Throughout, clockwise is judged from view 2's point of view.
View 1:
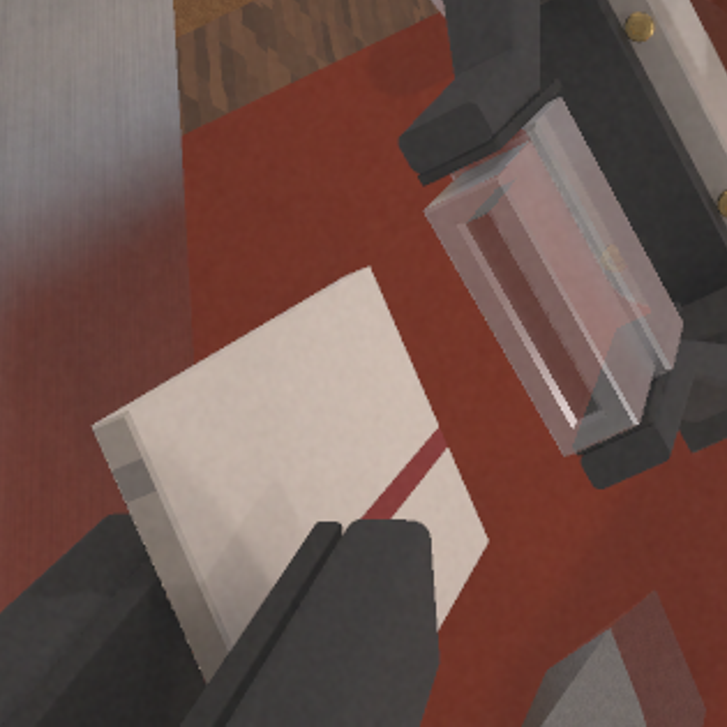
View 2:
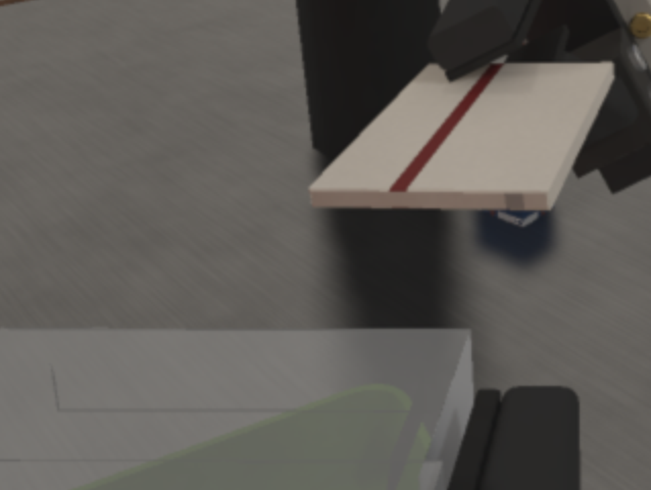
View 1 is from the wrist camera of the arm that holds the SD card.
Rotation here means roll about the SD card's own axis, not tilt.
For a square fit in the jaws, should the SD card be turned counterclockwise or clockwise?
Counterclockwise
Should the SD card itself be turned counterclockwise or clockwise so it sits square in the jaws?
Counterclockwise
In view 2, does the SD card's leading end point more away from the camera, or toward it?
Toward
